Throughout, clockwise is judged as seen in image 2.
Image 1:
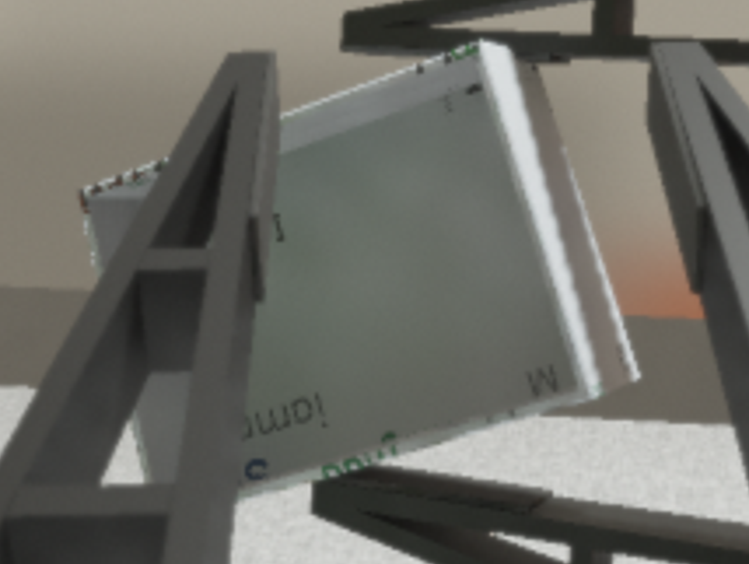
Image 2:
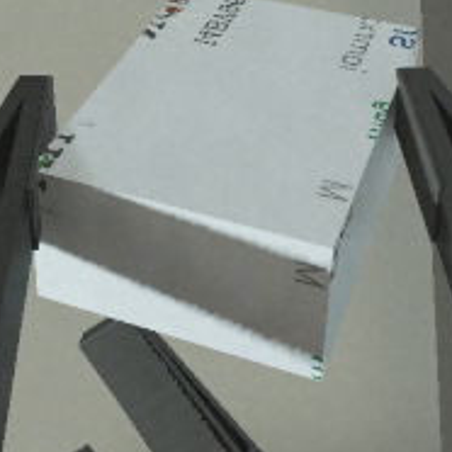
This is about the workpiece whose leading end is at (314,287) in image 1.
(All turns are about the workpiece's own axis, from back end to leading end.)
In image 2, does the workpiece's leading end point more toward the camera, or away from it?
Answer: away
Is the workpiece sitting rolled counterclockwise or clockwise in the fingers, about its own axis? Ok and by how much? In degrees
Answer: clockwise, 22°
